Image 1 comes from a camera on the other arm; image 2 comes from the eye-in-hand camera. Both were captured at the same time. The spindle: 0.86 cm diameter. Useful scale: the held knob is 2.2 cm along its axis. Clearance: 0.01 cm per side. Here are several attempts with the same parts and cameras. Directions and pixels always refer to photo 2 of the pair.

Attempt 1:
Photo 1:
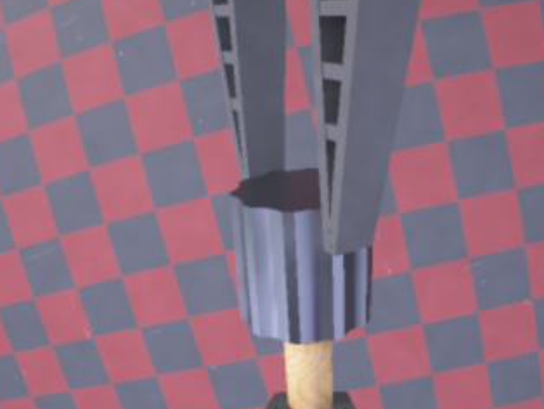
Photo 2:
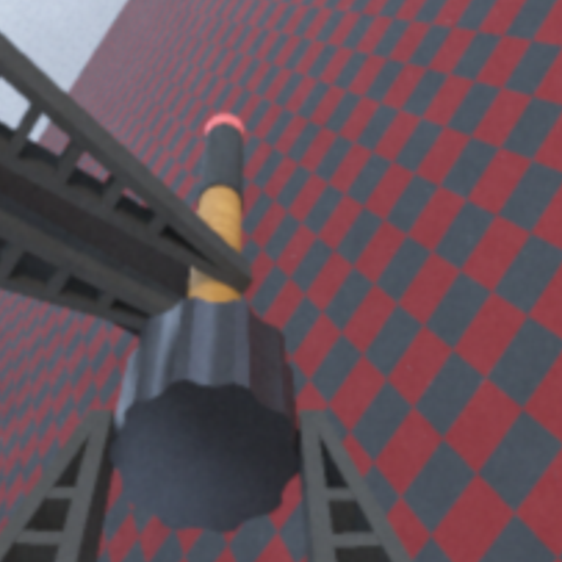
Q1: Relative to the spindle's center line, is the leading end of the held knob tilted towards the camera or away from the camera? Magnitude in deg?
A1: 0.0°
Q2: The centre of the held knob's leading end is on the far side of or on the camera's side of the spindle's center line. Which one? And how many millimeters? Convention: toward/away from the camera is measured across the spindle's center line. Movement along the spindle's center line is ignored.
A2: 0.0 mm
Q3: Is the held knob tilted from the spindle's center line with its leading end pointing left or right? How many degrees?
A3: 0.0°
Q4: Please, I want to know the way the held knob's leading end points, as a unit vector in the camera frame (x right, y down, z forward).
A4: [0.00, -0.35, 0.94]

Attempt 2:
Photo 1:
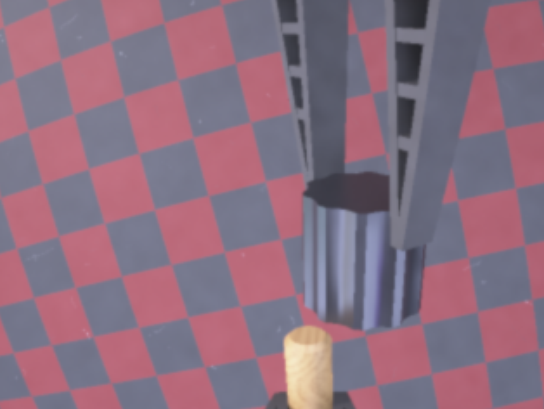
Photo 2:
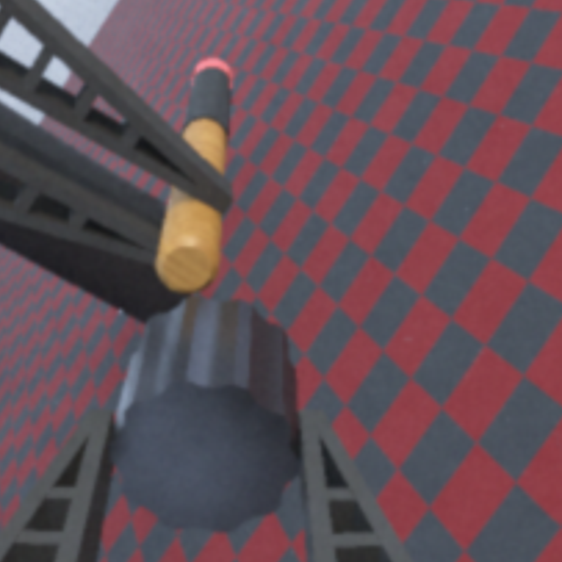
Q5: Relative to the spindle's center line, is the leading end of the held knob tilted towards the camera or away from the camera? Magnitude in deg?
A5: Towards, 0.7°
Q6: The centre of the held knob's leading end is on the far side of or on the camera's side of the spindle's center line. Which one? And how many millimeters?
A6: Far side, 14.4 mm
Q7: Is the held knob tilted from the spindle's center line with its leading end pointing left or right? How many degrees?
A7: Right, 1.6°
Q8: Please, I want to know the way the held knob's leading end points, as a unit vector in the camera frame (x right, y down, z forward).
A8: [0.03, -0.36, 0.93]

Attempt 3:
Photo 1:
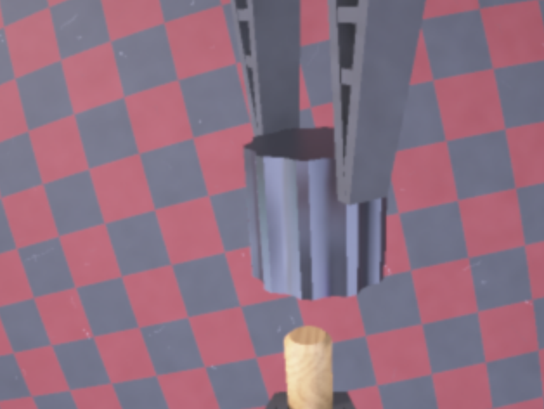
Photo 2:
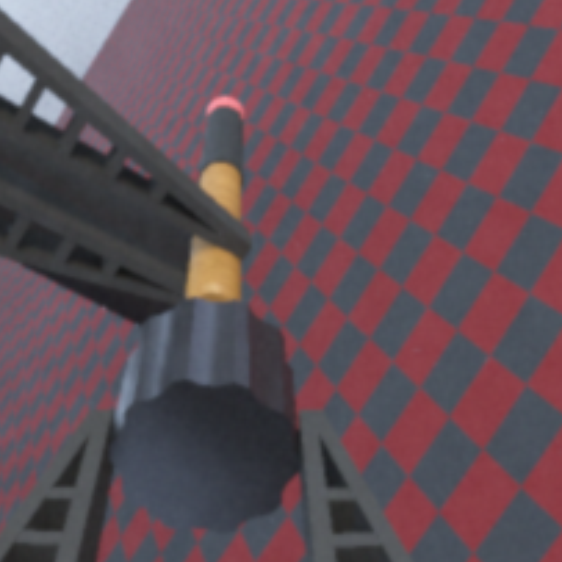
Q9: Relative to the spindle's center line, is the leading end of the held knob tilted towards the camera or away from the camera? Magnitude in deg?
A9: 0.0°
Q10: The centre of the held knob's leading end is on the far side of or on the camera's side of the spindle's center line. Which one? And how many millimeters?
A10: Far side, 2.8 mm
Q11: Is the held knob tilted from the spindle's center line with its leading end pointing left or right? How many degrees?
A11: 0.0°
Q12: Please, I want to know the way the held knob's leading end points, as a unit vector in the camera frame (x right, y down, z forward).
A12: [0.00, -0.35, 0.94]

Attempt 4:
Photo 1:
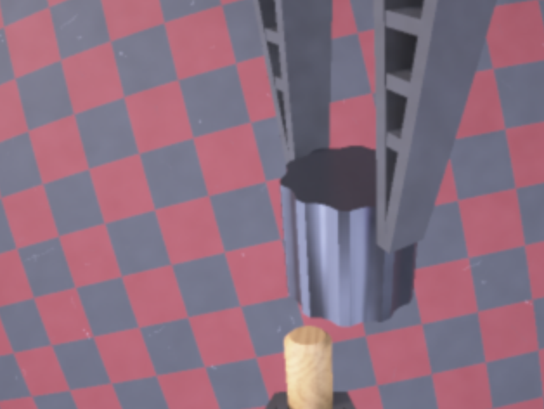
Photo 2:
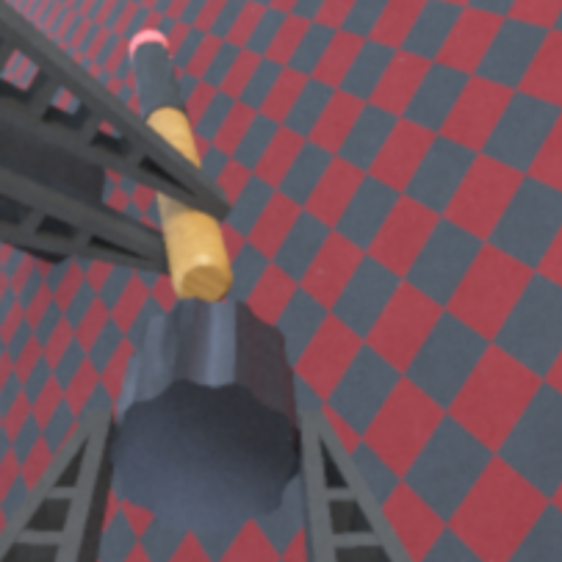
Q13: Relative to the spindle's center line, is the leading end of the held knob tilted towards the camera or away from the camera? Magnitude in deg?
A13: Away, 7.4°
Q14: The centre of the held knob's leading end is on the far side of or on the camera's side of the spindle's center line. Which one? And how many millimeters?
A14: Far side, 9.3 mm
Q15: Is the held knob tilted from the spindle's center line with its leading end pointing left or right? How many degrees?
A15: Right, 7.7°
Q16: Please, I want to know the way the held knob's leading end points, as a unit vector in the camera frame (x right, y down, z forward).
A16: [0.00, -0.35, 0.94]

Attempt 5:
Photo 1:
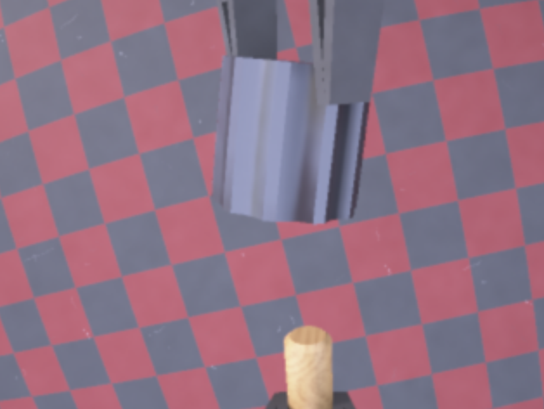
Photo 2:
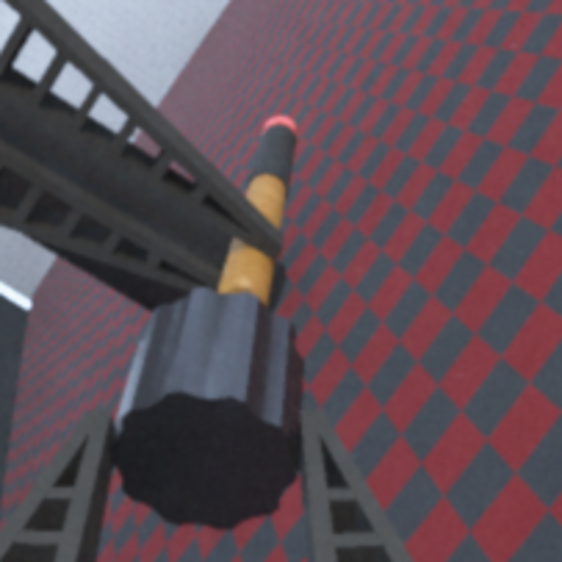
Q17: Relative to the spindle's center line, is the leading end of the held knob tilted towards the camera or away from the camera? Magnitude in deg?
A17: Towards, 8.9°
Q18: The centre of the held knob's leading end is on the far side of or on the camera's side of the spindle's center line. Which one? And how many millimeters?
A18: Camera's side, 3.3 mm
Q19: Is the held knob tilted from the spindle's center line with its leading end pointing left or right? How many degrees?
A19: Left, 2.3°
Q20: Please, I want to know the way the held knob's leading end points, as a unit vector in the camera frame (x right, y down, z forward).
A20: [0.09, -0.47, 0.88]

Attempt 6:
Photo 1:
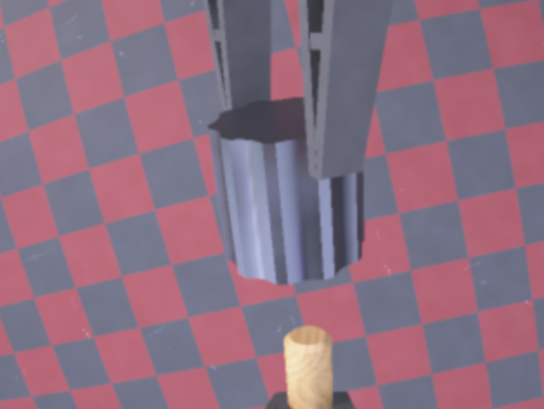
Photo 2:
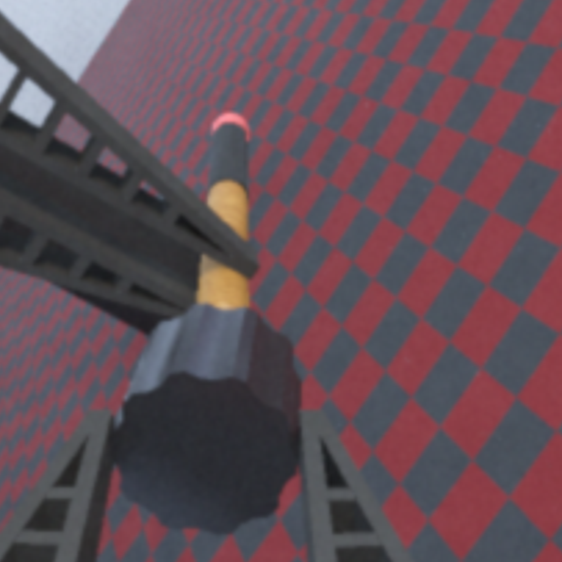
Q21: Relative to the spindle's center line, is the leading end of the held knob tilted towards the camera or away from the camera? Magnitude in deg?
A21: Away, 4.4°
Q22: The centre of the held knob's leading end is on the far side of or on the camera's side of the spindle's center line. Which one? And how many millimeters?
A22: Camera's side, 1.7 mm
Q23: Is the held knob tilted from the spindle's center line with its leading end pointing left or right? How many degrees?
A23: Right, 4.4°
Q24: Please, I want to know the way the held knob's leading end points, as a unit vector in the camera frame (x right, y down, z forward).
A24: [0.08, -0.27, 0.96]
